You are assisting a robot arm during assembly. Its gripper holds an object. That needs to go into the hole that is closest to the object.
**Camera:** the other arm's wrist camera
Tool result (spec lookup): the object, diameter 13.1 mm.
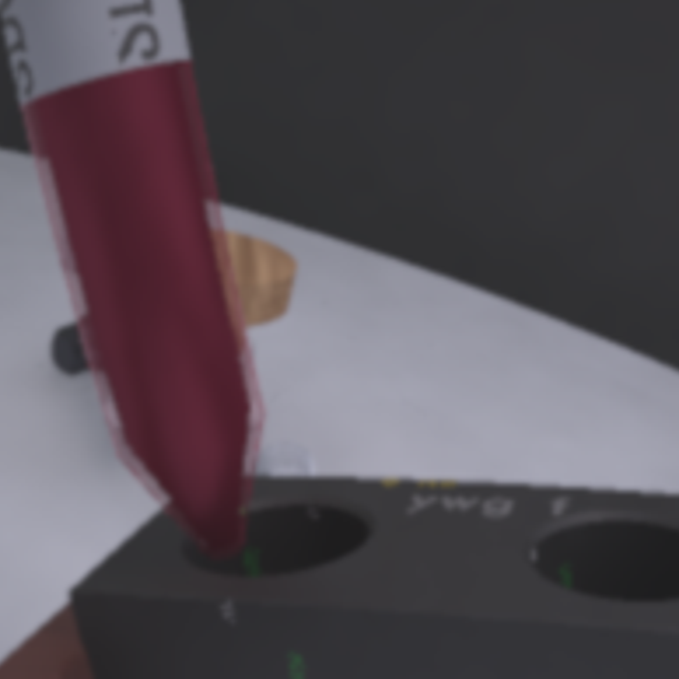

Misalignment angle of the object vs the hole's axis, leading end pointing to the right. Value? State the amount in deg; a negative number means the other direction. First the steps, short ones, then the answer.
Leading end at (224, 550)
30 mm back along its center line: (137, 223)
If it were straight, that would be at (180, 213)
The difference has a component of 43.6 px to the left
At about 12.65 px/mm, that's 43.6 / 12.65 = 3.4 mm
Its rear end leans asin(3.4 / 30) = 7° that way, so its leading end points to the right
Answer: 7
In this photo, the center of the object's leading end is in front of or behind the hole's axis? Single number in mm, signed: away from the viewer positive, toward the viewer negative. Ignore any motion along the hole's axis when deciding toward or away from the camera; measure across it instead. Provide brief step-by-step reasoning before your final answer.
Leading end at (224, 550), hole at (278, 531)
Gap along the axis ≈ 0.3 mm
Pushed straight in, it lands at (225, 554)
Its miss has a component of 13.5 px toward the viewer
Scale that way ≈ 4.34 px/mm
Offset = 13.5 / 4.34 = 3.1 mm
Answer: -3.1
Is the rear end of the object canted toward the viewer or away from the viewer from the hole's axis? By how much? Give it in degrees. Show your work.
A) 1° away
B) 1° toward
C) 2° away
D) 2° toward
If it were straight, the object would be seen about 66° from end-on
It's seen about 65° from end-on
Its rear end leans 66 - 65 = 1° toward the viewer, so its leading end points away from the viewer
Answer: B
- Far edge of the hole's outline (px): (271, 500)
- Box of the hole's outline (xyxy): [188, 497, 367, 572]
